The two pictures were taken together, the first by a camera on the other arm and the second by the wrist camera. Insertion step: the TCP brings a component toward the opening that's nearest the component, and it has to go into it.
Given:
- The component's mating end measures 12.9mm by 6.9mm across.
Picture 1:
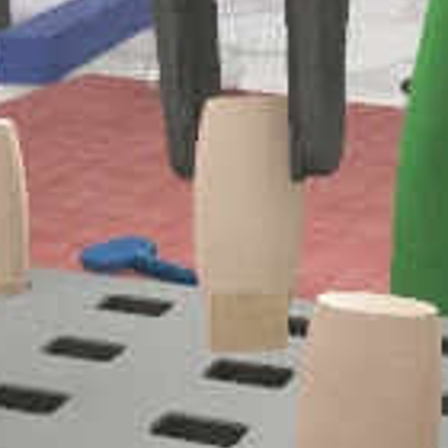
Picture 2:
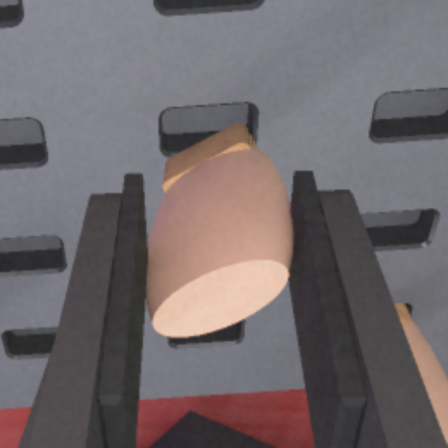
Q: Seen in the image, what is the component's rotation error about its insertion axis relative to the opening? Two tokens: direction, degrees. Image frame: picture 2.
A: anticlockwise 28
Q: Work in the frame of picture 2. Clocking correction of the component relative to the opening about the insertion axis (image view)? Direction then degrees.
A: CW 28 deg
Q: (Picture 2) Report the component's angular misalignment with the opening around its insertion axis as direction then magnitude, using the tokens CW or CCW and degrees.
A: CCW 28
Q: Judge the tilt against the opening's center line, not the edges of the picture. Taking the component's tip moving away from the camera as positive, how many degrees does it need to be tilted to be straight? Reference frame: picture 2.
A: -16°
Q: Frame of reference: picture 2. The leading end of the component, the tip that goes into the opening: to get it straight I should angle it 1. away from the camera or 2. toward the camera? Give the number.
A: 2
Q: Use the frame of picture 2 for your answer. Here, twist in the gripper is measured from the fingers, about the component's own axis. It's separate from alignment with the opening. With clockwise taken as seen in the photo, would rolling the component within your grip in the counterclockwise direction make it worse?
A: Yes
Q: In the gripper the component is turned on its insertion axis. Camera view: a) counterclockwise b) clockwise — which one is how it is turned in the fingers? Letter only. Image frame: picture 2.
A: a
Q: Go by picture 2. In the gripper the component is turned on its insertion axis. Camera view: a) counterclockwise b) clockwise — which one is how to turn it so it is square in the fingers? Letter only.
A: b
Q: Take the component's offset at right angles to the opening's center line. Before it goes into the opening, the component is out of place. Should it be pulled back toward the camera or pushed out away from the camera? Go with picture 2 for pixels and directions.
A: Pulled back
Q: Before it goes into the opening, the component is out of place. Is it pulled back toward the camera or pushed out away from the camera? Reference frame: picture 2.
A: Pushed out
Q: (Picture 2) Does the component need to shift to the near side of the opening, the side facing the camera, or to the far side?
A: near
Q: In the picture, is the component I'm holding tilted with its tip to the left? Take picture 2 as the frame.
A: No
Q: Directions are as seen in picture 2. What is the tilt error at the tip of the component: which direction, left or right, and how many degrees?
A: Right, 3°
